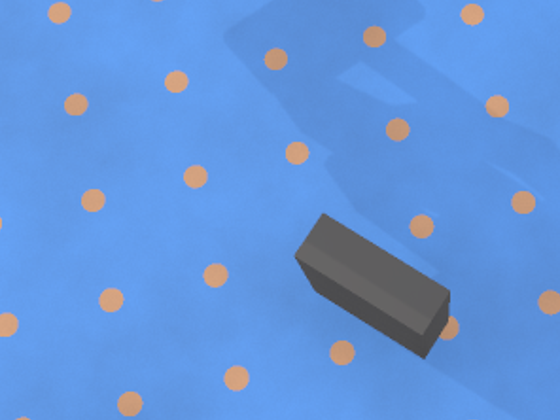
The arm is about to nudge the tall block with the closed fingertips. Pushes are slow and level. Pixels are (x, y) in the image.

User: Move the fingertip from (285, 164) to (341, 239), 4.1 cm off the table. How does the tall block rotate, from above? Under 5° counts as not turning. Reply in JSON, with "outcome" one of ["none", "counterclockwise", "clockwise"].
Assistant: {"outcome": "none"}
